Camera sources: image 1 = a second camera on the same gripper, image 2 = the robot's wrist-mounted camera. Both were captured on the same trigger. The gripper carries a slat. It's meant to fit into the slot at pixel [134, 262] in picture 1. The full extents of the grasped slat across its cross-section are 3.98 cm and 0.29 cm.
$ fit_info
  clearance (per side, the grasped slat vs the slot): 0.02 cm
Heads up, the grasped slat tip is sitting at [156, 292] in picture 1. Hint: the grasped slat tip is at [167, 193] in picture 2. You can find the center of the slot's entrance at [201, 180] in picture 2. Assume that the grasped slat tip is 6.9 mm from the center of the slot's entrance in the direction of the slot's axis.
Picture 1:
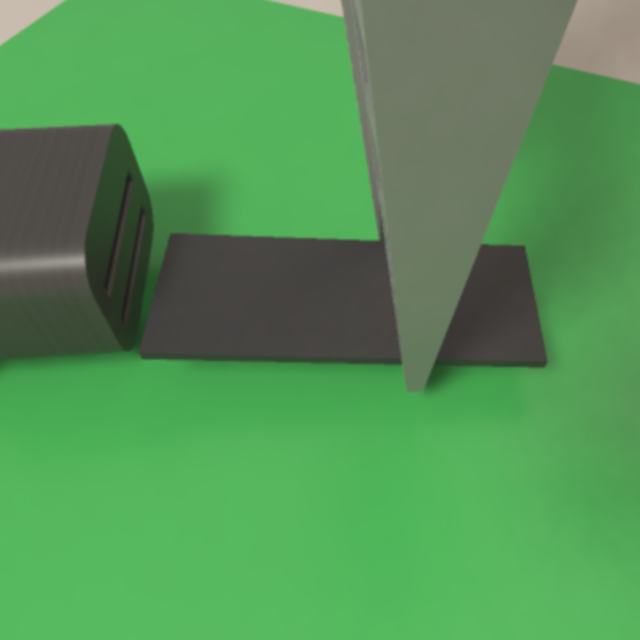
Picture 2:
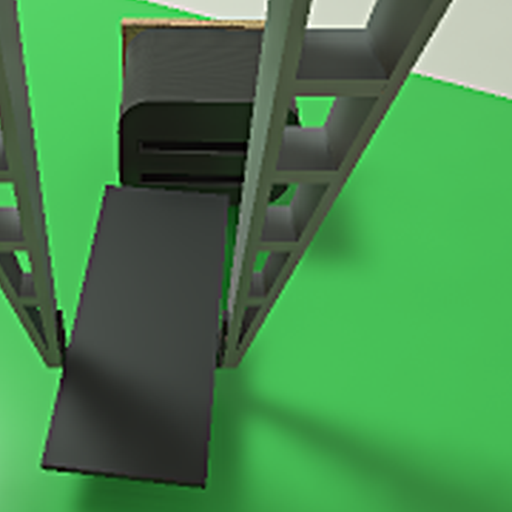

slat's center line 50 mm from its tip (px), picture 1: [350, 297]
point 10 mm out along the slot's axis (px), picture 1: [172, 259]
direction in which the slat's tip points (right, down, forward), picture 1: [-1.00, -0.03, -0.07]
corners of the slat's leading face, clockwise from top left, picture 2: [105, 184], [229, 194], [228, 201], [106, 191]
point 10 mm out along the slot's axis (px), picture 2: [201, 200]
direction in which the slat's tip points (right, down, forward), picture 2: [0.13, -0.83, 0.54]
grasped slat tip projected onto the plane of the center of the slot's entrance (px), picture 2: [167, 179]
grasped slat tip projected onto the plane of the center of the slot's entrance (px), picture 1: [128, 293]
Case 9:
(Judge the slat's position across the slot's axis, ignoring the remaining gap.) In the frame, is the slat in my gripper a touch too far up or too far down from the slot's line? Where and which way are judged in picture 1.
down
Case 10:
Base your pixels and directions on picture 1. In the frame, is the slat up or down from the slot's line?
It's down from the line in the frame.
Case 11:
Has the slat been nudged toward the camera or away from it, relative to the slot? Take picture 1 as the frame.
Toward it
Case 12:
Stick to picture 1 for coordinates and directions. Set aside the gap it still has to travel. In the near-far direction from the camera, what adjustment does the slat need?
Move it farther from the camera.
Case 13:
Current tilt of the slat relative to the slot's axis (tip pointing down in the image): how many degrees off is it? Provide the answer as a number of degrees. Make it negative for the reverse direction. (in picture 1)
-5.7
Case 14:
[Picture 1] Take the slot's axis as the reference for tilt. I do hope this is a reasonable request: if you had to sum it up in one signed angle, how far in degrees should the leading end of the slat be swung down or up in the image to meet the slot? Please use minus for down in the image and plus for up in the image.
-5.7°
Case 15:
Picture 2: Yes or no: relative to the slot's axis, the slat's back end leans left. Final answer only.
yes
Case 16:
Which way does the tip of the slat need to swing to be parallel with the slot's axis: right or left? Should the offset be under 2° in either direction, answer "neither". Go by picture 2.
left
